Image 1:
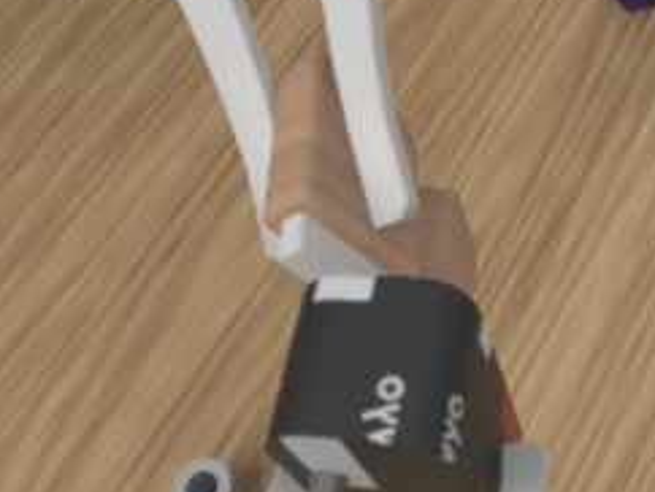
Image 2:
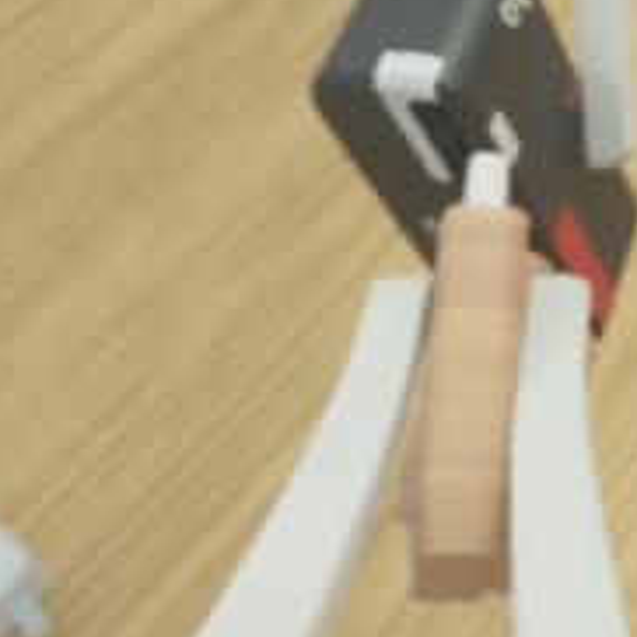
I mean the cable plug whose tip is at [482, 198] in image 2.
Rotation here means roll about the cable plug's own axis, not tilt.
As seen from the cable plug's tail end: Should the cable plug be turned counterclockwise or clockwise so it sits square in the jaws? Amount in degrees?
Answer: 11° counterclockwise
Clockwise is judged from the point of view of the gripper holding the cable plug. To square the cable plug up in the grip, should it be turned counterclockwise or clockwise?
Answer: counterclockwise
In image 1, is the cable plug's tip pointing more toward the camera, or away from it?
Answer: toward
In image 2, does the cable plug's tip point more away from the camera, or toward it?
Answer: away
